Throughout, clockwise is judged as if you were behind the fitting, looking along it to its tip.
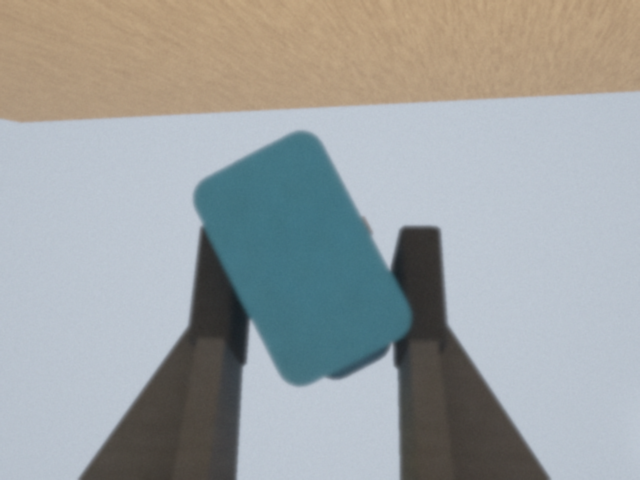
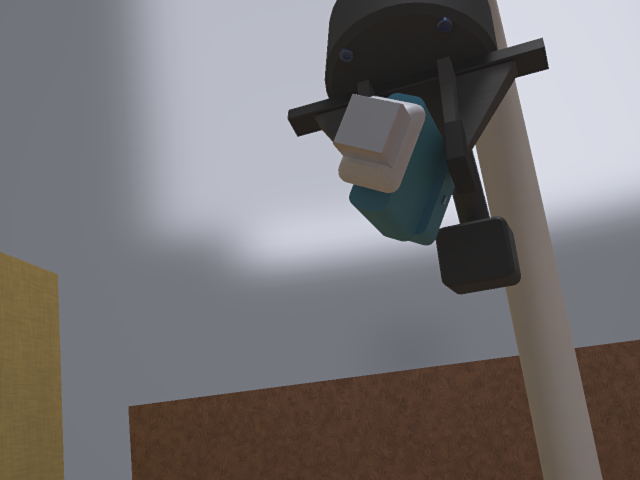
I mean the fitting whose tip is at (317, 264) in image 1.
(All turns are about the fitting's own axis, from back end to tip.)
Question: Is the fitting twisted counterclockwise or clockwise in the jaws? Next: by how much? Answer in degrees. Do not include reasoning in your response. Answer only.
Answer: 28 deg counterclockwise
